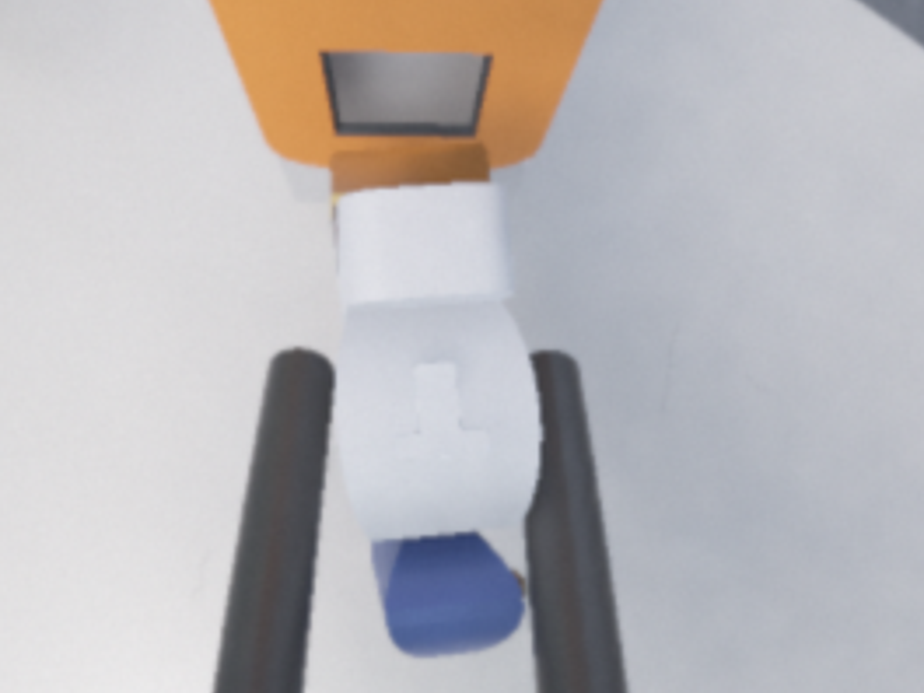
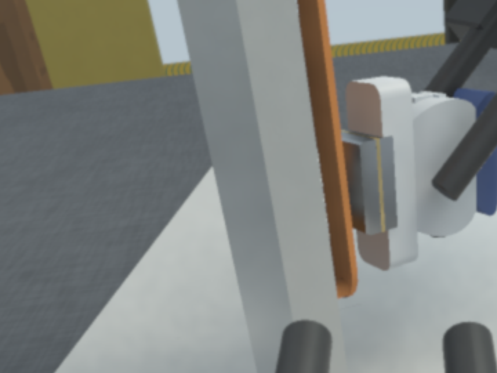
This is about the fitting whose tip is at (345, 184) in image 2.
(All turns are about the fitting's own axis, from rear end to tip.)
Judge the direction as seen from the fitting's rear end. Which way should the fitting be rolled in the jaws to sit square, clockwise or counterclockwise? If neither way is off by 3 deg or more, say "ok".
Counterclockwise

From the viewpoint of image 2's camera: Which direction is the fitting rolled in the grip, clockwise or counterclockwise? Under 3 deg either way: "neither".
Counterclockwise
